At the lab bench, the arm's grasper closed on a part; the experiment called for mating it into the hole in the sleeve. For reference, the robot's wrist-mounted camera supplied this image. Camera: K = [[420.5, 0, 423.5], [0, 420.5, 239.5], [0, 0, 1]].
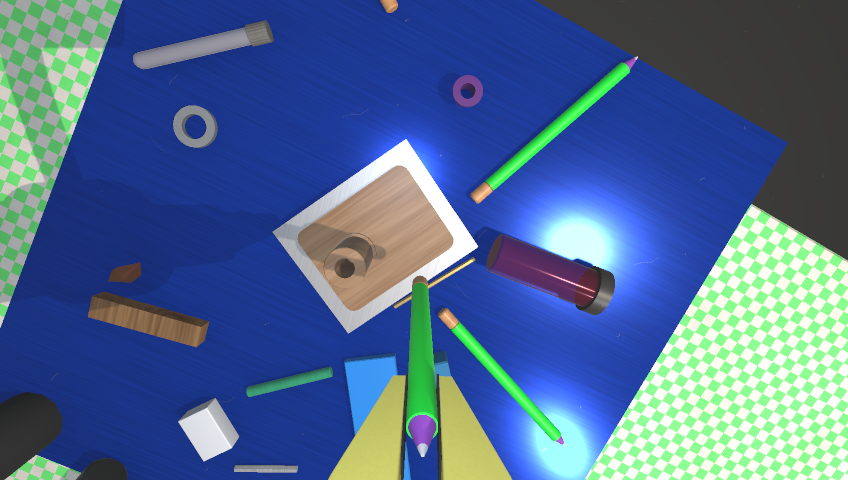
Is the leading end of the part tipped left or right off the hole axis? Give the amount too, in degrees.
right, 0.7°
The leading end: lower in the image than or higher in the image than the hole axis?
lower
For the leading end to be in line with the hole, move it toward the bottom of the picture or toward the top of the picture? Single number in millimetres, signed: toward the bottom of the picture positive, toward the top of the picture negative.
-7.9
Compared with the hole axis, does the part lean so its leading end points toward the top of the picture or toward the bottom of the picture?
up
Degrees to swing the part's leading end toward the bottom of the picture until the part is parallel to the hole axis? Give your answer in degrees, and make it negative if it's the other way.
2.5
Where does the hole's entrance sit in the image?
[344, 268]
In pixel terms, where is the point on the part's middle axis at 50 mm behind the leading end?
[420, 315]
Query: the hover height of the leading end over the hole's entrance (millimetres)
2.4 mm
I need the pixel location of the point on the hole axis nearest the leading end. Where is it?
[344, 269]
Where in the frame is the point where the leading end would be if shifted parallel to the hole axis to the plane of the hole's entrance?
[419, 281]
